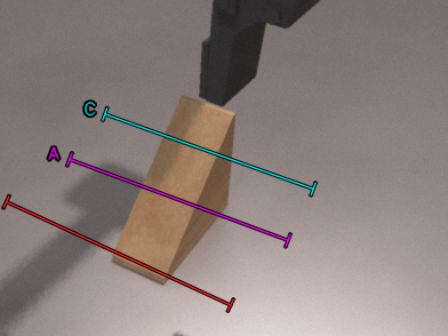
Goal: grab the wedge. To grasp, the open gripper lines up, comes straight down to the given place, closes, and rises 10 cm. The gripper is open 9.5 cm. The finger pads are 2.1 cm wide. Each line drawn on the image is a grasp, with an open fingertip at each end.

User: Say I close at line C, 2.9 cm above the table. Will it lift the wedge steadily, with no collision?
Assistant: Yes.
